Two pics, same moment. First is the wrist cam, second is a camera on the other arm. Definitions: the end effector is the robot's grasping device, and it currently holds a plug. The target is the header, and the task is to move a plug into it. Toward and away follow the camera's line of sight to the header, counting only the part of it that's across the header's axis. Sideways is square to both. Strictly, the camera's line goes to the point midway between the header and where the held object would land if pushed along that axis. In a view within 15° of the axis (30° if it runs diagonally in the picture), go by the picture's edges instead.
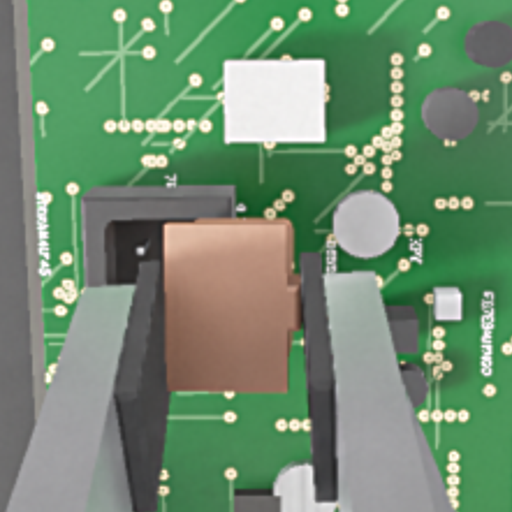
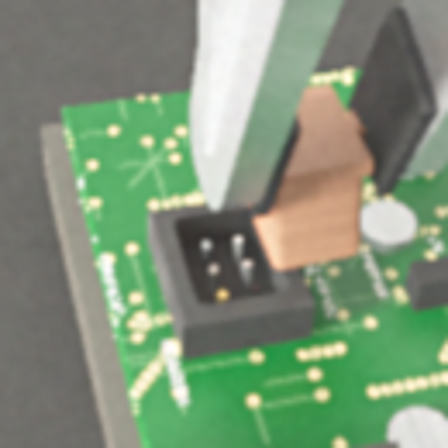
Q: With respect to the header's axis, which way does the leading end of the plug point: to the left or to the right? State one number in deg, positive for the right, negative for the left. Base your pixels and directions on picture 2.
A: +5
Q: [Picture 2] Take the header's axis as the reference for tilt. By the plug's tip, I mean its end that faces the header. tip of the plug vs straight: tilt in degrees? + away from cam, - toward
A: -6°
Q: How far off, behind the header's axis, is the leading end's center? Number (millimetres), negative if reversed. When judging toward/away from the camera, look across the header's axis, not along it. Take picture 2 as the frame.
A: +4
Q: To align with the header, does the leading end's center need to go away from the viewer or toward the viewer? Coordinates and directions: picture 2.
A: Toward
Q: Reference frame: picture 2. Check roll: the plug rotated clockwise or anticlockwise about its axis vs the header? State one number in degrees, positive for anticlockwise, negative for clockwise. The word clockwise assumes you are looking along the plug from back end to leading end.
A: 0
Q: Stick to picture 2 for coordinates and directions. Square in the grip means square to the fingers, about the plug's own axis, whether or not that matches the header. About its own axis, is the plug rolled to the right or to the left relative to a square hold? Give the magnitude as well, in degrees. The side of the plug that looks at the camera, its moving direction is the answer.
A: Left, 3°
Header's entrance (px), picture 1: [158, 284]
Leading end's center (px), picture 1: [242, 283]
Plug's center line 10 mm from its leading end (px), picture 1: [231, 300]
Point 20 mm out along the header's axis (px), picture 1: [125, 347]
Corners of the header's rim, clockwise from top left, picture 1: [103, 219], [209, 218], [212, 348], [108, 349]
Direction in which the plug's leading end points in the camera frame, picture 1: [0.05, -0.03, 1.00]
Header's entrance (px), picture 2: [229, 254]
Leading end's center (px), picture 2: [302, 226]
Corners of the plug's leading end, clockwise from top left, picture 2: [246, 200], [327, 184], [362, 254], [276, 272]
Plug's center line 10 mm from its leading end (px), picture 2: [303, 161]
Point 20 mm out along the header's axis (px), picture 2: [235, 130]
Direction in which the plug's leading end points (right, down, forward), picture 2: [0.02, 0.67, 0.74]
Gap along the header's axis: 2 mm
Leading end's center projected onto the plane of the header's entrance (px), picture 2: [301, 238]
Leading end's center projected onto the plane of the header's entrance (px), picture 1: [244, 278]
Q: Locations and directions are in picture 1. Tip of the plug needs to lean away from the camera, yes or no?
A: No
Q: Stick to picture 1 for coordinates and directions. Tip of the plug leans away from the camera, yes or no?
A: Yes
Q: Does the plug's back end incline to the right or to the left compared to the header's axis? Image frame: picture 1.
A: Left
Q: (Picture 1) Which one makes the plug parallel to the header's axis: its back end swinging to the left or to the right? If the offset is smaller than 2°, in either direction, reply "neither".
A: Right
